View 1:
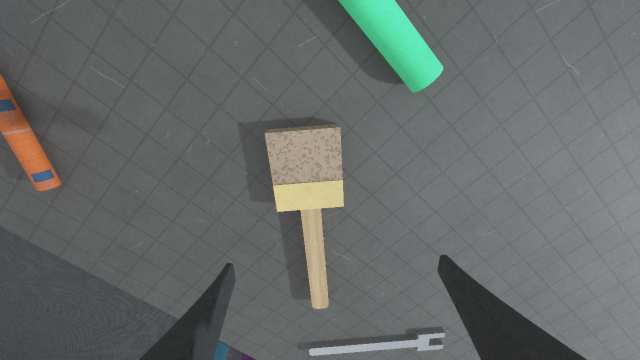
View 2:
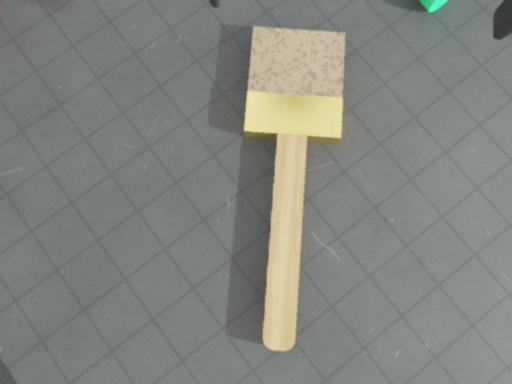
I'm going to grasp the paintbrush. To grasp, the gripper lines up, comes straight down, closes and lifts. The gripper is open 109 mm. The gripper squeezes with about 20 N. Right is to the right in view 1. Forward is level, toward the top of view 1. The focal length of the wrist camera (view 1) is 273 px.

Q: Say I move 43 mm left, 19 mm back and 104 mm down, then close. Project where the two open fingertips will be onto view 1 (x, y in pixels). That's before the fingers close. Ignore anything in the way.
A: (218, 204) and (339, 200)

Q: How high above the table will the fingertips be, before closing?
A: 5 mm

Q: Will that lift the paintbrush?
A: No

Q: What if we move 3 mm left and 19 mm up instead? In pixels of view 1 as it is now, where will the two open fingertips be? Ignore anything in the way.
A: (217, 299) and (449, 290)

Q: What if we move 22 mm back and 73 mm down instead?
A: (261, 226) and (395, 221)

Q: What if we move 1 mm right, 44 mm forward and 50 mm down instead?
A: (247, 159) and (419, 154)

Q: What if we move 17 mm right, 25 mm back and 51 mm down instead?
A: (280, 246) and (426, 240)

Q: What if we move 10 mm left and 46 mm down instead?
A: (236, 222) and (395, 216)

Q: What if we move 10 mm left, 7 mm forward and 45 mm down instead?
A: (234, 213) and (397, 207)

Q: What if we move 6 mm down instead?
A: (237, 262) and (434, 255)

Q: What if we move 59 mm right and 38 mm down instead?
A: (338, 227) and (500, 221)
